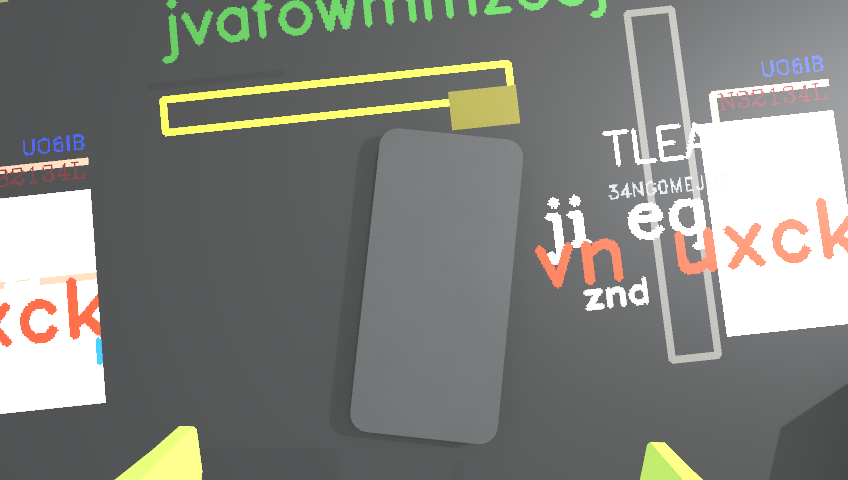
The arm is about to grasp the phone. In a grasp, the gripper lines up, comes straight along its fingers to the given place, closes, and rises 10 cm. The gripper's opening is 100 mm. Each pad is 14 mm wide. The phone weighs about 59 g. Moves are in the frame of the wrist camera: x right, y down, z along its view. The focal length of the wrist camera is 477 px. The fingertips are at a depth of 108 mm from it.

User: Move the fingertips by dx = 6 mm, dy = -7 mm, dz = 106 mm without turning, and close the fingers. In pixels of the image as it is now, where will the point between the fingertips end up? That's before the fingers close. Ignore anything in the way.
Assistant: (435, 334)

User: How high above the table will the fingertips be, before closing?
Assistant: 8 mm

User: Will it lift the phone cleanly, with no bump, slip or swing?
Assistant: Yes.
